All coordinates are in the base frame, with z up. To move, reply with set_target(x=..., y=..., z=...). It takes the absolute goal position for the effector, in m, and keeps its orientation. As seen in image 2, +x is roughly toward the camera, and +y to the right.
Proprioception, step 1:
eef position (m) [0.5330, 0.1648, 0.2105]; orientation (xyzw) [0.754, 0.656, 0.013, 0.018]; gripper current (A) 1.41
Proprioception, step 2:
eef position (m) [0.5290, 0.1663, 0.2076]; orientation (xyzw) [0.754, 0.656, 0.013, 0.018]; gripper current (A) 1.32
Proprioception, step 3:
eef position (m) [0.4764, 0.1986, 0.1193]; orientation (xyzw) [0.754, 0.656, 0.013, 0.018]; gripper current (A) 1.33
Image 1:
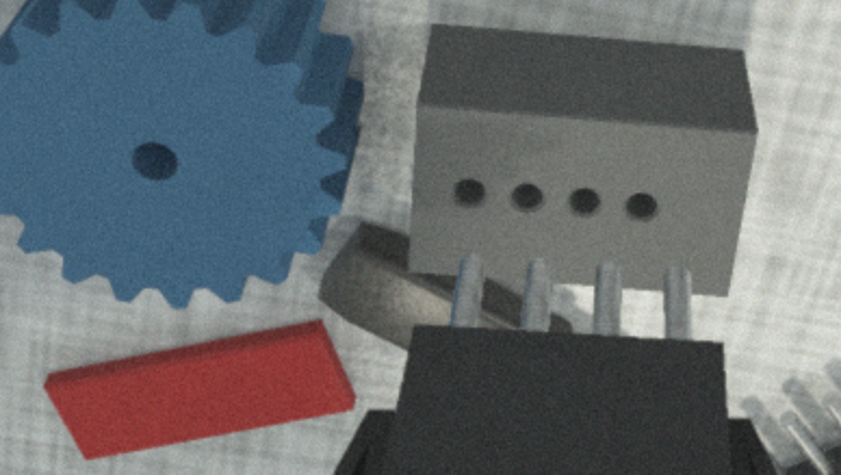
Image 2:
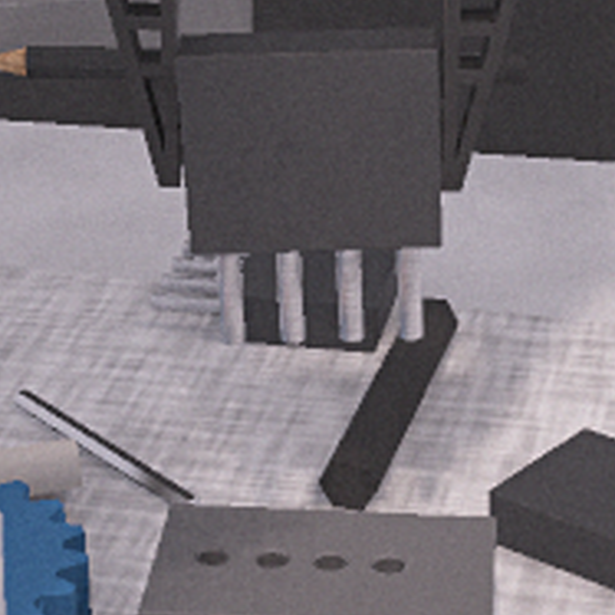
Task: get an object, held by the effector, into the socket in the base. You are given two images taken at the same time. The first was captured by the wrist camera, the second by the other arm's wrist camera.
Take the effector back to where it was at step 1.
set_target(x=0.5330, y=0.1648, z=0.2105)

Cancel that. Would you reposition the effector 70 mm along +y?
set_target(x=0.4764, y=0.2686, z=0.1193)
